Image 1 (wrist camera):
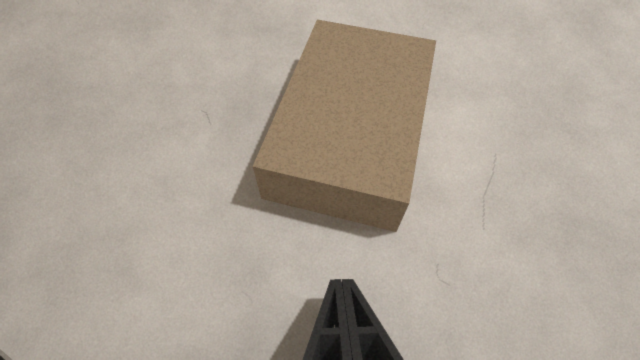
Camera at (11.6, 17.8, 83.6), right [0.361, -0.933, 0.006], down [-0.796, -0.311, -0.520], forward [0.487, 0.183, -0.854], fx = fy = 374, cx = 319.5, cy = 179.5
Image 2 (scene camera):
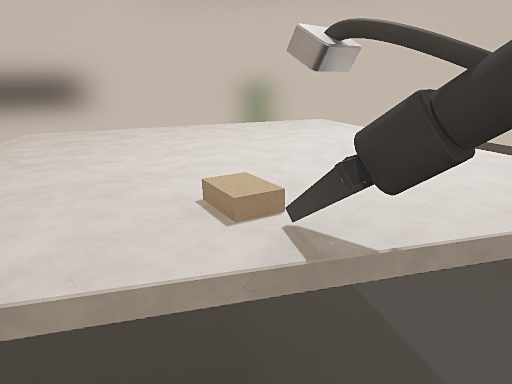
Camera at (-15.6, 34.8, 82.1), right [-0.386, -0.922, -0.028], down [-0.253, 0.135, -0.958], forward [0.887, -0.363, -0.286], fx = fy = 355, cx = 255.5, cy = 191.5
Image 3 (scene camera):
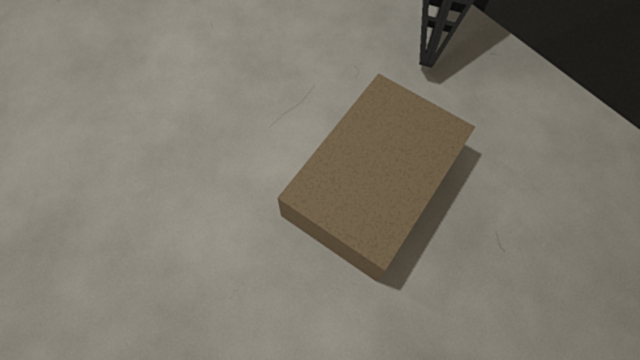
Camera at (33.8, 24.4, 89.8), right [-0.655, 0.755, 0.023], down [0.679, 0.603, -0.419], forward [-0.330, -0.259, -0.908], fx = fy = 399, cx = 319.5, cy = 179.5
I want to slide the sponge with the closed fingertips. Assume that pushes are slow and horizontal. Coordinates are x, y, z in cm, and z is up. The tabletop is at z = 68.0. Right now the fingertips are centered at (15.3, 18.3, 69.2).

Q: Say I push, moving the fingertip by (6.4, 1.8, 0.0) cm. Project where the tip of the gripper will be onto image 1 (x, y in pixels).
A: (349, 154)

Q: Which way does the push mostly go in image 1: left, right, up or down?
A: up

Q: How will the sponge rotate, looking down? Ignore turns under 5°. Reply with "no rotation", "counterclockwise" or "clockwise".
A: no rotation

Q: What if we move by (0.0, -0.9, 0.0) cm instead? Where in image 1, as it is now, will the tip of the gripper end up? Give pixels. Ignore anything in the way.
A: (364, 306)

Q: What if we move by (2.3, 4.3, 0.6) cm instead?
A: (263, 203)

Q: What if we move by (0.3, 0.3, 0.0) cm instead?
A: (335, 288)

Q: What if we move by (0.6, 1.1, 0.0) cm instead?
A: (320, 272)

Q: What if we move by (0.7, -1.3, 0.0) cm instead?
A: (379, 293)
